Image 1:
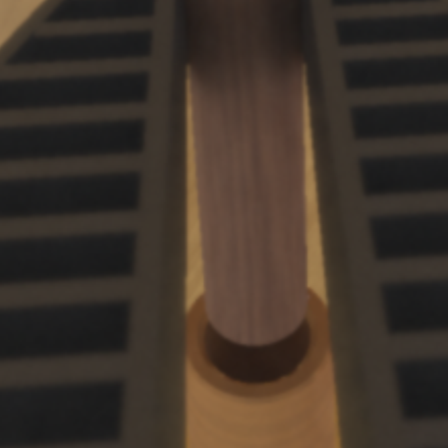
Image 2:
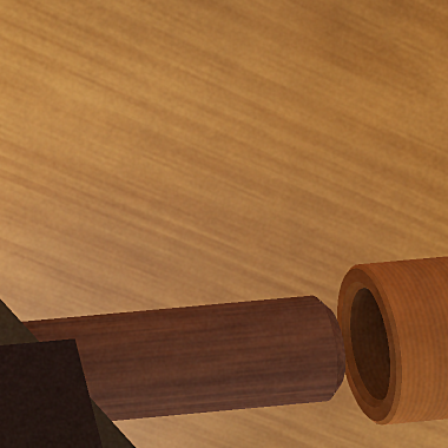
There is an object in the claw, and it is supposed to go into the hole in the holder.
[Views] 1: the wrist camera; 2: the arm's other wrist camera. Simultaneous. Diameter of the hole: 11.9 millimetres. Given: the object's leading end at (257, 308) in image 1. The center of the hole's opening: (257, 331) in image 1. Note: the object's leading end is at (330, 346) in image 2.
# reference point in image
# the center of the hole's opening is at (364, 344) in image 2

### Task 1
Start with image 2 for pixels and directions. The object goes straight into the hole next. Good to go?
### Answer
Yes. It's lined up and straight, so push it straight in.
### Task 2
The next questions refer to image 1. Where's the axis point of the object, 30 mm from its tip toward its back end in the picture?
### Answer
(247, 98)
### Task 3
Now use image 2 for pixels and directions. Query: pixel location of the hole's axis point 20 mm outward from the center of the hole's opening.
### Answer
(179, 361)
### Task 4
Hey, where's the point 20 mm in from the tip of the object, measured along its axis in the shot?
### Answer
(144, 363)
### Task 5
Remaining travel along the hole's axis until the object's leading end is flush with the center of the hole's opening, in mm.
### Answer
4 mm
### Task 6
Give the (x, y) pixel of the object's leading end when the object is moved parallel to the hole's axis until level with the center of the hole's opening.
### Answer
(365, 343)
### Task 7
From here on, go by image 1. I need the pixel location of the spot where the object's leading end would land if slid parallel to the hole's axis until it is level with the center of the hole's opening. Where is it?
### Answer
(258, 331)
